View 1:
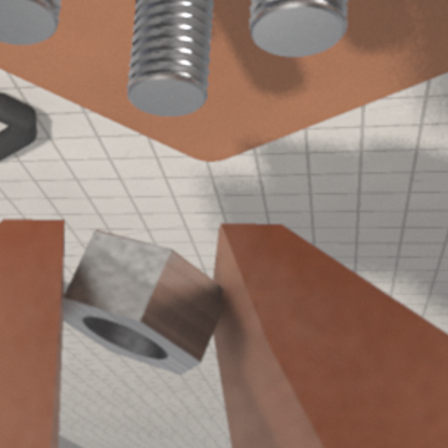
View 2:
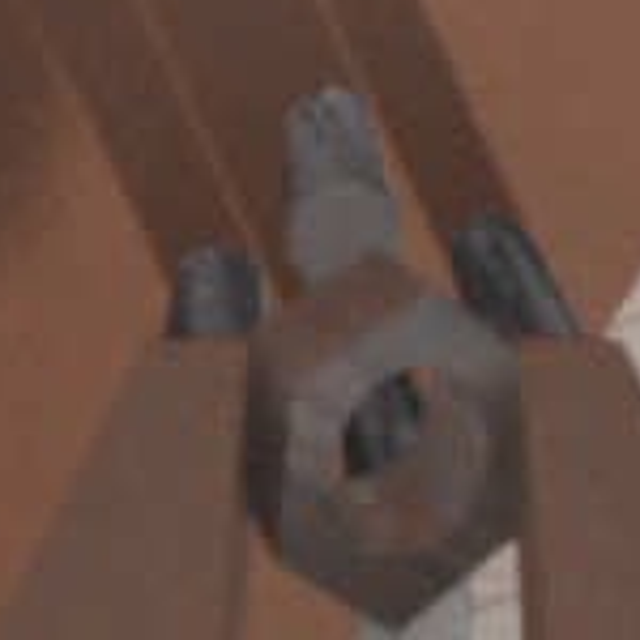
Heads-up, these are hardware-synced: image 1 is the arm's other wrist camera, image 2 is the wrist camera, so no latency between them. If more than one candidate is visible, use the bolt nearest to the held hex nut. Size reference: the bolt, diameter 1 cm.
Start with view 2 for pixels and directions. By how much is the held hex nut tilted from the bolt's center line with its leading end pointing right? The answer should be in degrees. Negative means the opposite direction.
-18
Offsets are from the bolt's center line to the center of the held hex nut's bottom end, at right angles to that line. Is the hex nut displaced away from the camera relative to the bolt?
Yes
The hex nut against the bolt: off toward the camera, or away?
away
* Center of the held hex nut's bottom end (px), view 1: (154, 271)
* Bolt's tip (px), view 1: (166, 98)
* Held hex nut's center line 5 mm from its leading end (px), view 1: (137, 310)
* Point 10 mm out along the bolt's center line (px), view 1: (160, 173)
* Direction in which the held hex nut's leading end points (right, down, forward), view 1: [0.41, -0.87, 0.25]
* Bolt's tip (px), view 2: (344, 237)
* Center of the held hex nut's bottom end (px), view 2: (359, 394)
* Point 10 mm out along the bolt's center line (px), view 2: (350, 286)
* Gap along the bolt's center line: 22.7 mm
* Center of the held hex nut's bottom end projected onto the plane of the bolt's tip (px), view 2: (342, 260)
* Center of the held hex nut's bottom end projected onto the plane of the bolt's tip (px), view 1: (169, 91)
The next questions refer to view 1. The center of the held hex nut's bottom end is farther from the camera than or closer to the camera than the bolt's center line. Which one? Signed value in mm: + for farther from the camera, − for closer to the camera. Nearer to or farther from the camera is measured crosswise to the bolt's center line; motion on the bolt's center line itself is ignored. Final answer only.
-1.8
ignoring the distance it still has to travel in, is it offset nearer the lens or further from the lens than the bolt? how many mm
nearer the lens, 1.8 mm
